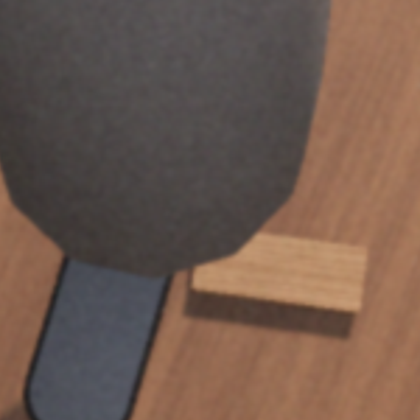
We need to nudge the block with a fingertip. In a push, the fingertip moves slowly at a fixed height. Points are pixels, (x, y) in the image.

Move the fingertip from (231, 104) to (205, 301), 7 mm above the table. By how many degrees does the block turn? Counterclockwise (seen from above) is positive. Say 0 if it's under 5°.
57
